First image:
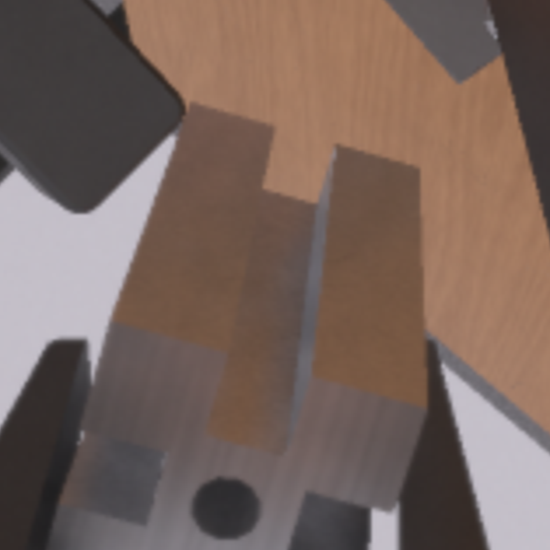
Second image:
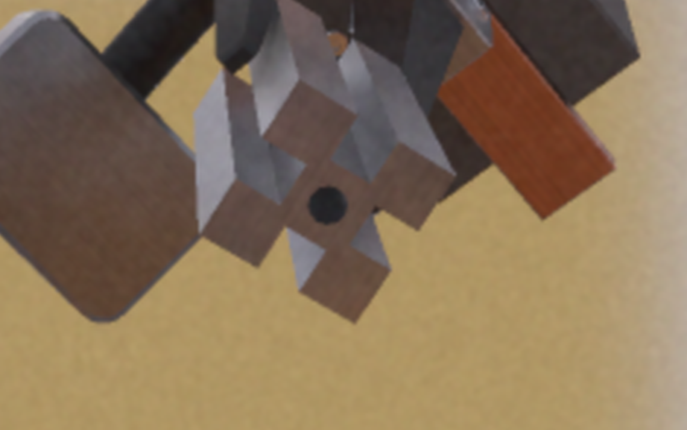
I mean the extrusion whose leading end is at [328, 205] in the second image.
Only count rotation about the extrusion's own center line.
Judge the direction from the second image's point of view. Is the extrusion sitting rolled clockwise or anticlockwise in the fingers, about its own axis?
anticlockwise
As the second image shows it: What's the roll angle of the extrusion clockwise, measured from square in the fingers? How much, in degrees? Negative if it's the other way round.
-17
